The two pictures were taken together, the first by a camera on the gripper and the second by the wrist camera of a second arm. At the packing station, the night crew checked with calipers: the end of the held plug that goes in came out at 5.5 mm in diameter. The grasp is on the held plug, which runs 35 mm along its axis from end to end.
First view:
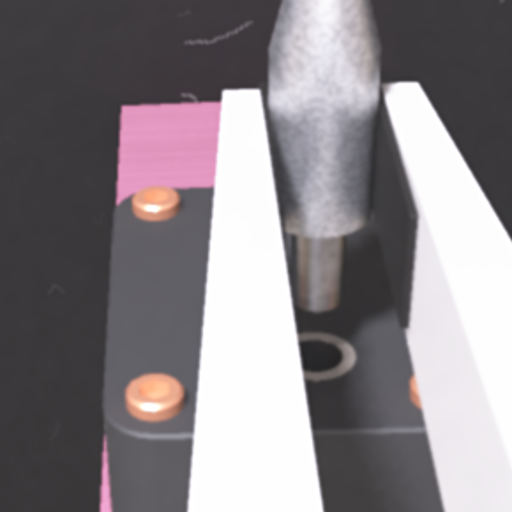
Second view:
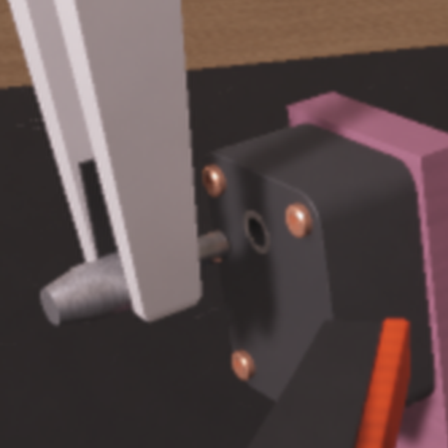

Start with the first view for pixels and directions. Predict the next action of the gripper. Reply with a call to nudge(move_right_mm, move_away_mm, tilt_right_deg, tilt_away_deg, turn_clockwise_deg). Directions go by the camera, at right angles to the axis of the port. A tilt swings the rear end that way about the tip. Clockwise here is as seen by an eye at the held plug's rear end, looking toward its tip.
nudge(0.0, 0.0, 0, 0, 0)
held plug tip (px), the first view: (316,303)
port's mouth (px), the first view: (314,355)
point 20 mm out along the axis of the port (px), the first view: (320,191)
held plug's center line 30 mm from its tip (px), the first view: (325,29)
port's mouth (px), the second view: (256,232)
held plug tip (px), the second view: (225,243)
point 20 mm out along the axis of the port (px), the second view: (162,265)
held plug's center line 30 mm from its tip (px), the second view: (77,297)
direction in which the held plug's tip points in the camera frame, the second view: [0.72, -0.33, 0.61]
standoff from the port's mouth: 0.0068 m
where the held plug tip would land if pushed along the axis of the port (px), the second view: (256,232)
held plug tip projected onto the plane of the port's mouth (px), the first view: (314,355)
